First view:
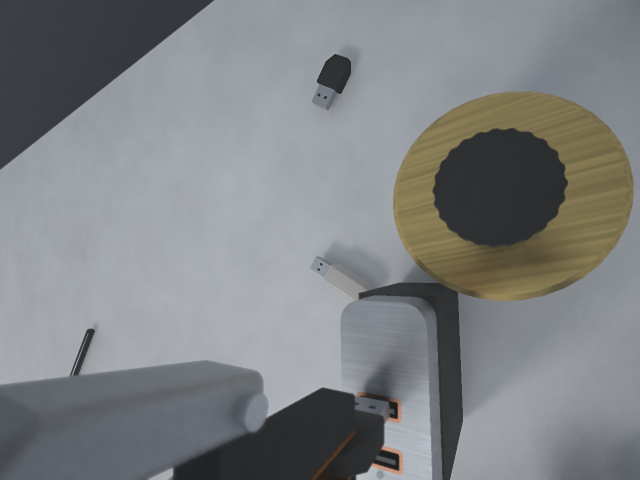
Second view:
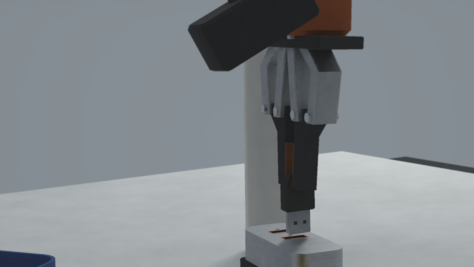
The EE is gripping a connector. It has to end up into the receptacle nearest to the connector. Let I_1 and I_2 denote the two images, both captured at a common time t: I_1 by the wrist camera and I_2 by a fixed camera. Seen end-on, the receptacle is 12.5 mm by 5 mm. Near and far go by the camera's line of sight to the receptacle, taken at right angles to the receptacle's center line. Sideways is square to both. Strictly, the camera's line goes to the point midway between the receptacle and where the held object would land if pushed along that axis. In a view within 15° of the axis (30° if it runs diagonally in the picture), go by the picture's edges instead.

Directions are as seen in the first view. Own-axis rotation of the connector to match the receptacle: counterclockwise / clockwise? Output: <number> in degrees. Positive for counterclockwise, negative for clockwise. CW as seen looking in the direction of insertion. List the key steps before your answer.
Across its leading end, its midline runs from [352, 402] to [389, 409]
Matched to the receptacle, that would run from [352, 402] to [389, 409]
So it's rolled about 0°
=> 0
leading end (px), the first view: [370, 405]
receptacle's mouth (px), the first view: [378, 406]
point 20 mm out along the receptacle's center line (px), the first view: [352, 438]
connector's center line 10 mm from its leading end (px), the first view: [358, 419]
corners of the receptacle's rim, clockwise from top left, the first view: [359, 394], [397, 402], [398, 419], [359, 410]
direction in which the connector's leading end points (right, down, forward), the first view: [0.46, 0.07, 0.89]
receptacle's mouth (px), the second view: [294, 237]
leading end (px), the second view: [298, 232]
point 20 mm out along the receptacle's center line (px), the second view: [294, 198]
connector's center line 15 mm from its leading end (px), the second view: [297, 203]
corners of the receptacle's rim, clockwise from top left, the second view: [281, 237], [303, 234], [307, 236], [285, 239]
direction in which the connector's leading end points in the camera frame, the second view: [0.03, 0.99, 0.15]
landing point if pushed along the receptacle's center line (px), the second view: [298, 237]
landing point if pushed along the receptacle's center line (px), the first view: [373, 402]
